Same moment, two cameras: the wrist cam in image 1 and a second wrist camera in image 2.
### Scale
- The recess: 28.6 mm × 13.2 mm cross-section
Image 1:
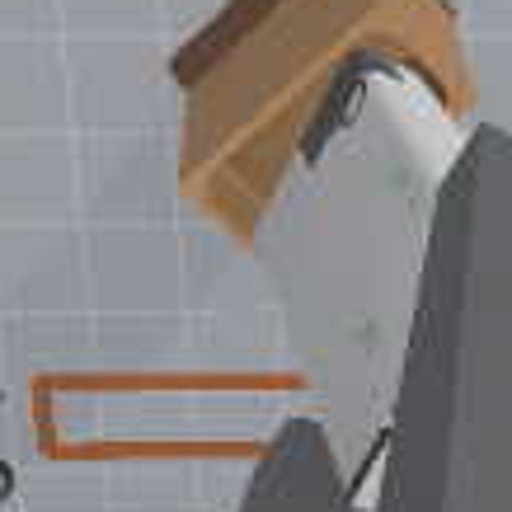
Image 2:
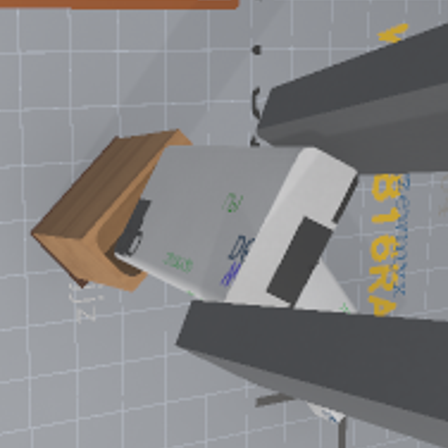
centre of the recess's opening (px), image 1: (326, 144)
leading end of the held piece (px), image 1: (337, 161)
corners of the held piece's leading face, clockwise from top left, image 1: (351, 43), (427, 79), (323, 271), (247, 241)
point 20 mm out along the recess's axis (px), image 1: (332, 226)
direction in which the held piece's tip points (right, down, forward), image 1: [-0.27, -0.42, 0.87]
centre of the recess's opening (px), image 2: (156, 210)
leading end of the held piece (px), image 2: (159, 209)
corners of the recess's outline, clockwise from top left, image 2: (179, 137), (219, 182), (132, 283), (89, 239)
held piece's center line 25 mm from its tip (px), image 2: (209, 221)
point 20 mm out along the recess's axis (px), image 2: (209, 212)
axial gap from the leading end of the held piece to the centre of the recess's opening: 4 mm
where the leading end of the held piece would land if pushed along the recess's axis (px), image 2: (151, 208)
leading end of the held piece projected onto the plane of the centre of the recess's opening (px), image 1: (336, 147)
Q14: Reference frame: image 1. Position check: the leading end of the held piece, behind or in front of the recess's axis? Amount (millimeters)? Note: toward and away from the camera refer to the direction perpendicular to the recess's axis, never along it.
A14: 0 mm
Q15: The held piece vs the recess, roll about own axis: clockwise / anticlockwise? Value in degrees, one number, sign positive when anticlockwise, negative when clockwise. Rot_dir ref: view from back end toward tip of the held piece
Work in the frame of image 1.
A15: +18
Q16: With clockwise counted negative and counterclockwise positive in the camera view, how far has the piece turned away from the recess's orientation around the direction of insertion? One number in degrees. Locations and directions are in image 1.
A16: +18°
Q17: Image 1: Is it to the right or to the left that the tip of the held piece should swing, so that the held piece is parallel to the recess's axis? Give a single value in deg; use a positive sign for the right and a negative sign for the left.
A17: +9
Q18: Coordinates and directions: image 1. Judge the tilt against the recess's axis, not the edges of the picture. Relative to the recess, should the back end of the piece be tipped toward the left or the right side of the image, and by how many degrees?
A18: Toward the left side, 9 degrees
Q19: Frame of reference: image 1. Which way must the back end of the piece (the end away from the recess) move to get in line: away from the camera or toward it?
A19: Away from the camera
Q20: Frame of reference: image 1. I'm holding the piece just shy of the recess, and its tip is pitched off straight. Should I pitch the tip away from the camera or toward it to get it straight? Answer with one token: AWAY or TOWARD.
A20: TOWARD
